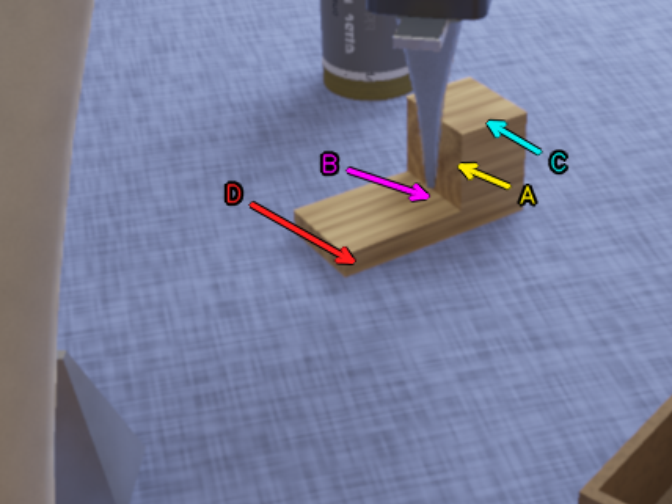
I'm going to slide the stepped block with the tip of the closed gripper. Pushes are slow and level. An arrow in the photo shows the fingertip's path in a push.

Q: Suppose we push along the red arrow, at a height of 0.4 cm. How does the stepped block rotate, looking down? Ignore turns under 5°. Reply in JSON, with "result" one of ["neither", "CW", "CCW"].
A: {"result": "CCW"}
